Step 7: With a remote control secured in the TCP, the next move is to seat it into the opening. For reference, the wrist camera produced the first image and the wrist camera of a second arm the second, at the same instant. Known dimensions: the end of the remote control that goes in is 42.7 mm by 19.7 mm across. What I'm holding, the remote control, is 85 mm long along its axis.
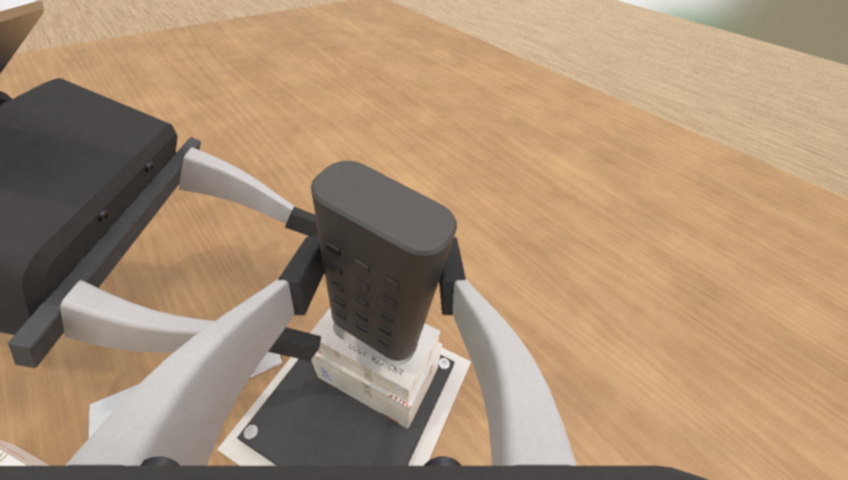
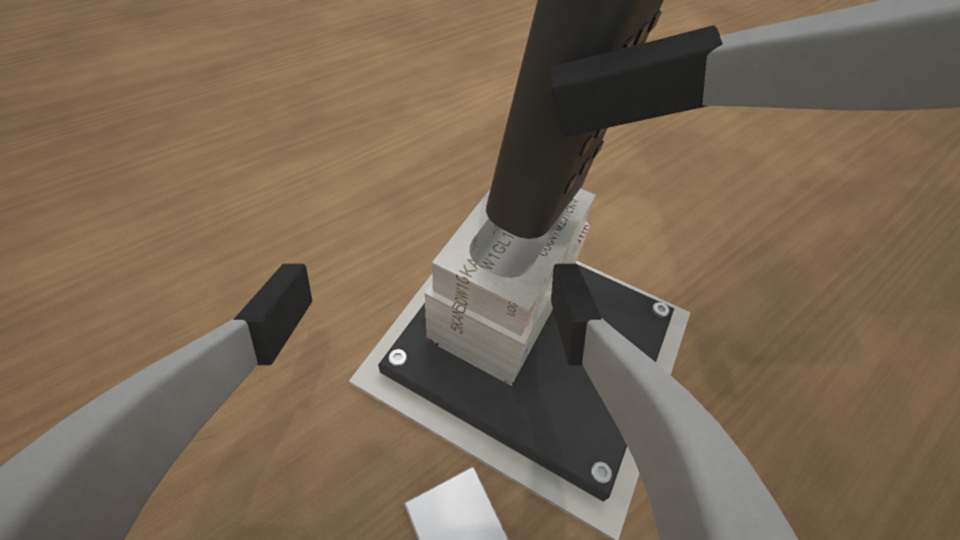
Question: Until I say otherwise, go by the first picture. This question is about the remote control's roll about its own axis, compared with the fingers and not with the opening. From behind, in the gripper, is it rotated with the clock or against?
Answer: with
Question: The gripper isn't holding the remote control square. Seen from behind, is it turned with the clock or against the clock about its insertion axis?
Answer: It's turned with the clock.
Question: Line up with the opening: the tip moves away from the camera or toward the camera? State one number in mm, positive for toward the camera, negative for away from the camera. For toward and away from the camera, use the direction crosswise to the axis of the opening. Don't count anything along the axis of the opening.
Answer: -3.5
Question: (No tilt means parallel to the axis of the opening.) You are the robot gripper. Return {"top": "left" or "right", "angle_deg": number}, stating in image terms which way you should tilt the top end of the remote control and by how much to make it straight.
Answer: {"top": "left", "angle_deg": 3}
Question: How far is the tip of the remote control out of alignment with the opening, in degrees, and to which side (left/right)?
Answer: 3 degrees, left
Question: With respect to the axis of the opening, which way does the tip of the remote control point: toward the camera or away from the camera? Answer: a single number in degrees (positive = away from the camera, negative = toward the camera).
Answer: 7
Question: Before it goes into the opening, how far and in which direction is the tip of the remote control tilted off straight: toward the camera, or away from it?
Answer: 7° away from the camera
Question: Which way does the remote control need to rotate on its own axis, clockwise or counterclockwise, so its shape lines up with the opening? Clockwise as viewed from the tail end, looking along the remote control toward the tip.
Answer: Counterclockwise
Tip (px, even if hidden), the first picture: [375, 325]
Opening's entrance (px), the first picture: [375, 333]
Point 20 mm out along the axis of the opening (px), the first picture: [373, 311]
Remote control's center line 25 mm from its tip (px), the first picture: [376, 300]
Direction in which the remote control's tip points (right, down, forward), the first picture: [-0.13, 0.59, 0.80]
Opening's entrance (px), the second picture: [519, 226]
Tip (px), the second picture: [536, 195]
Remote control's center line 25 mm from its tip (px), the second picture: [561, 125]
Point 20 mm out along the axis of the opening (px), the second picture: [529, 181]
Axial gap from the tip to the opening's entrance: 13.7 mm
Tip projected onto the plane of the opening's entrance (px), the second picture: [529, 225]
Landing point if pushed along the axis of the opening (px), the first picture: [376, 339]
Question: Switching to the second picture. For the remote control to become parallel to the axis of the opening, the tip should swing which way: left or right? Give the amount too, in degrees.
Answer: 5° right
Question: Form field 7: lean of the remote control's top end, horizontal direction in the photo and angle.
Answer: Right, 5°
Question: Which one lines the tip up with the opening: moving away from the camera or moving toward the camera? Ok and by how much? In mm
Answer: 1.4 mm toward
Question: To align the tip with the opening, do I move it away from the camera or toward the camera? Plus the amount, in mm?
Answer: 1.4 mm toward
